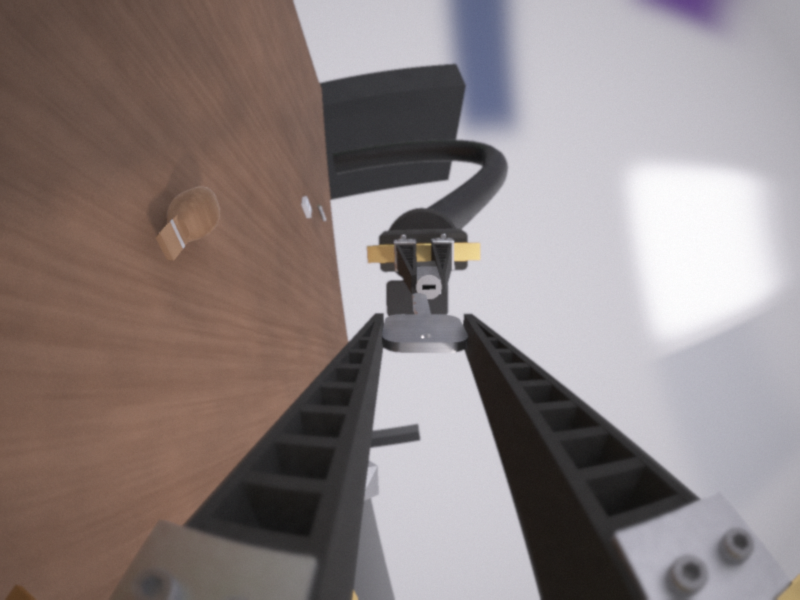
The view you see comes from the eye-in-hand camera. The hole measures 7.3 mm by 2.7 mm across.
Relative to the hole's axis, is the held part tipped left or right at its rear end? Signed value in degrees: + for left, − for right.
-2
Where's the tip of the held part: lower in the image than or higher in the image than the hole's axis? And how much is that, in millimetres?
0 mm
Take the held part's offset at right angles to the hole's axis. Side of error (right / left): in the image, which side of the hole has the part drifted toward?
Left
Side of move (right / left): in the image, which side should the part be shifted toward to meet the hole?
Right
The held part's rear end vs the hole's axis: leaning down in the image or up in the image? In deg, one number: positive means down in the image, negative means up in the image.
-2
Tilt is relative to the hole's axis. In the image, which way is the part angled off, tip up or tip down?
Tip down
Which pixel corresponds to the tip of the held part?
x=418, y=295
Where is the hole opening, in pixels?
x=428, y=287
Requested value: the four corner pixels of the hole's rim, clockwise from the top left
x=421, y=284, x=436, y=284, x=436, y=289, x=421, y=289
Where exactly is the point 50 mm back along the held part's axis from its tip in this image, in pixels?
x=424, y=334
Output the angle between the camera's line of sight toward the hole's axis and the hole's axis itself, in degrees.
15°
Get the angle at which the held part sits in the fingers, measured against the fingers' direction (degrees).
0°
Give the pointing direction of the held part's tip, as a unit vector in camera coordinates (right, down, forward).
[0.01, -0.27, 0.96]
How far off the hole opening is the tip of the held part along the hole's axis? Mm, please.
Unclear when looking along the axis: about 1 to 19 mm. A look from the side would help.
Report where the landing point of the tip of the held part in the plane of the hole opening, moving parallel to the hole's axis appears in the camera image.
x=418, y=286
